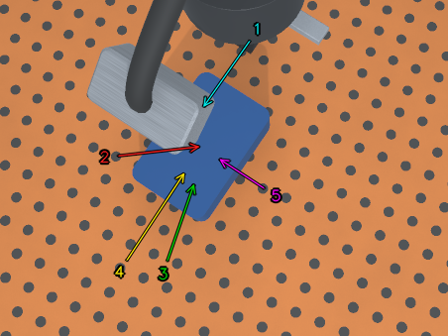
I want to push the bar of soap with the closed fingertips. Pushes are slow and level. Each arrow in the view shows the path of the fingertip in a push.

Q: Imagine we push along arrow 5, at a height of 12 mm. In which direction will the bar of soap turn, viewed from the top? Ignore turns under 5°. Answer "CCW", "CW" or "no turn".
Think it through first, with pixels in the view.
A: The push goes from (263, 188) to (220, 159).
In the view, it goes mostly left.
The center of mass is at (203, 147).
The push's line passes through the center of mass.
Pushing left, through the center of mass, slides it with almost no turn.
Answer: no turn
